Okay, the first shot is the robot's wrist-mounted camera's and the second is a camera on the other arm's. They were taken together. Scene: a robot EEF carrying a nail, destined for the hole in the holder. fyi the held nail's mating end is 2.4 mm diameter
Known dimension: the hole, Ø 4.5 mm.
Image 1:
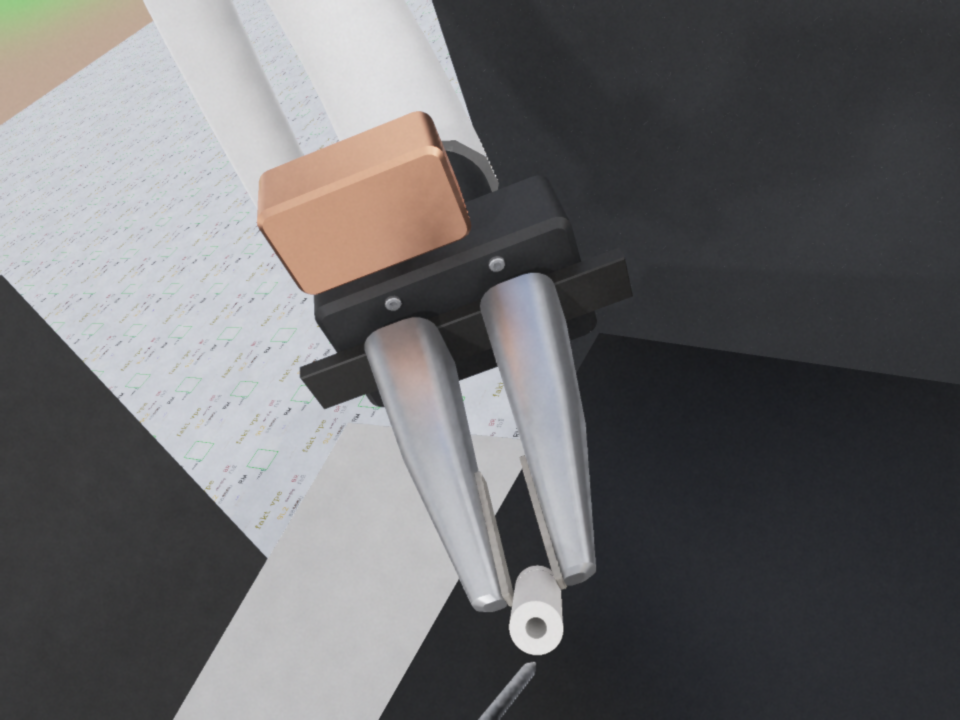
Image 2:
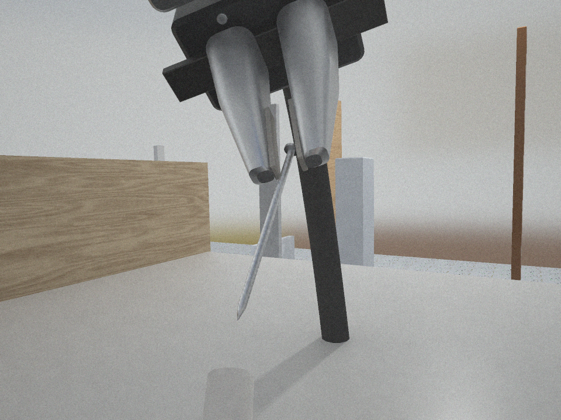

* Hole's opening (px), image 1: (536, 627)
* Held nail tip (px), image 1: (534, 663)
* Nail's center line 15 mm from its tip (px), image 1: (508, 695)
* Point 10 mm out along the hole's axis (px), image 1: (535, 646)
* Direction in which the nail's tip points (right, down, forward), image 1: [0.36, 0.04, 0.93]
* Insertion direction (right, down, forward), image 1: [0.10, 0.01, 1.00]
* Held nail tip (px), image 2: (237, 320)
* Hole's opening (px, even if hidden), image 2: (231, 376)
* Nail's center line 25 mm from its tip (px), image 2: (262, 240)
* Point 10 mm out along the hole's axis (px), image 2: (234, 336)
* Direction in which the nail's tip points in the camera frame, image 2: [-0.24, 0.79, -0.56]
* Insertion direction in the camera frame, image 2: [0.00, 0.74, -0.67]
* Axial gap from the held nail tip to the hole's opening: 1.51 cm
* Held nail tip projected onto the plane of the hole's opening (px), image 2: (233, 378)
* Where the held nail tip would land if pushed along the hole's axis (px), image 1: (535, 633)
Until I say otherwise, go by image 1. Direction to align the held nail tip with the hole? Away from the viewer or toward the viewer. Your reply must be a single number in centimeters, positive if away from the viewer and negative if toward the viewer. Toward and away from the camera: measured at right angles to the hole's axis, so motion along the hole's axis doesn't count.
-0.10
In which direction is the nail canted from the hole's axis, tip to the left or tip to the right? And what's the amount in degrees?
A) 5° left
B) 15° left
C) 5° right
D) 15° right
D
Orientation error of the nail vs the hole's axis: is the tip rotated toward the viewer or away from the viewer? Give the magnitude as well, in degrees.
Away, 1°
